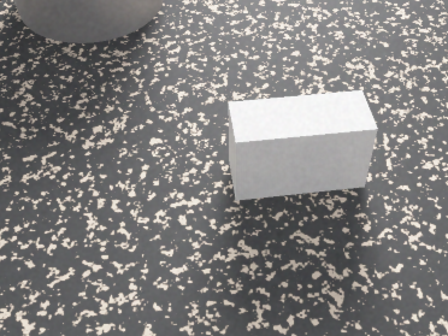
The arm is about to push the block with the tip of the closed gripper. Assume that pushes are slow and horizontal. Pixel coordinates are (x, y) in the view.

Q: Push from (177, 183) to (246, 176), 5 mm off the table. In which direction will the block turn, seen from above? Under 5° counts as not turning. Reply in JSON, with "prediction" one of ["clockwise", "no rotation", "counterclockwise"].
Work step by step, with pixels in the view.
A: In the view, it goes mostly right.
The center of mass is at (298, 145). Projected to the push's height, it's at (296, 167).
The push's line passes through the center of mass.
Pushing right, through the center of mass, slides it with almost no turn.
Answer: {"prediction": "no rotation"}
